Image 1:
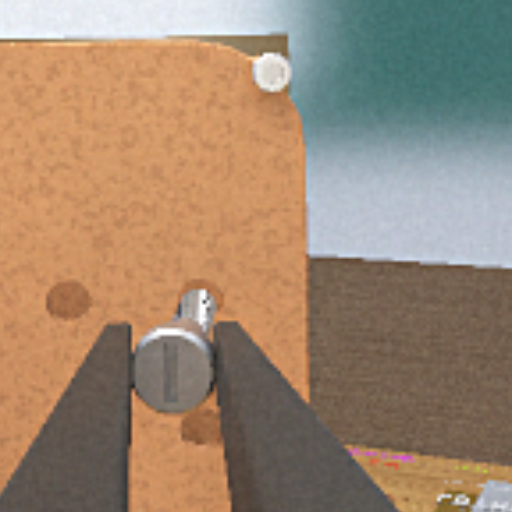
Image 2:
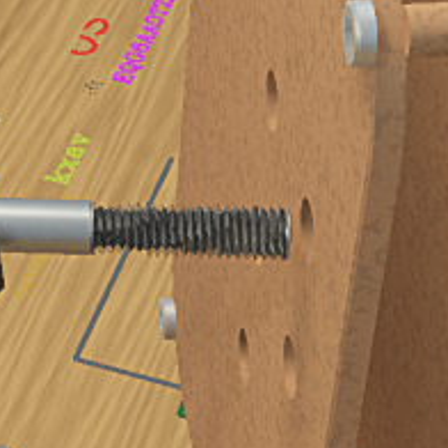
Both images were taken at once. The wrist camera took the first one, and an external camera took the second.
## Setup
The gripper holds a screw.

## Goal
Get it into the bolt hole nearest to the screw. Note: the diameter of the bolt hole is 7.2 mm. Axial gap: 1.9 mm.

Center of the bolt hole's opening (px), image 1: (200, 300)
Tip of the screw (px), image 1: (198, 306)
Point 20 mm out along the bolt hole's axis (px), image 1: (207, 329)
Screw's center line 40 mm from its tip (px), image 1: (172, 372)
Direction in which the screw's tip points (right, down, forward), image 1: [0.14, -0.04, 0.99]
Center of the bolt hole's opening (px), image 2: (307, 231)
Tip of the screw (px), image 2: (288, 233)
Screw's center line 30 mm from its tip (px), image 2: (7, 225)
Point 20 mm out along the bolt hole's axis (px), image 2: (121, 243)
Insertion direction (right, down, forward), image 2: [0.98, -0.05, 0.19]
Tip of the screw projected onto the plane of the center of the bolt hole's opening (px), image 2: (306, 232)
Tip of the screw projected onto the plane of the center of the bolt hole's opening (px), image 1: (197, 303)

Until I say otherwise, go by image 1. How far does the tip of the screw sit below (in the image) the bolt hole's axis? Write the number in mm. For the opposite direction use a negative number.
+0.6

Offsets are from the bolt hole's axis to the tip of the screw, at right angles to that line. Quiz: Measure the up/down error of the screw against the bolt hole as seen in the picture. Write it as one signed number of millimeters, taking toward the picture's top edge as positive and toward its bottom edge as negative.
-0.6 mm

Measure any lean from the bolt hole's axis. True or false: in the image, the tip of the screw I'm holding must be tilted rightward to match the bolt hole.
False

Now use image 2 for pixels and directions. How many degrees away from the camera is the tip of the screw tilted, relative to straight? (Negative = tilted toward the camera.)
-5°
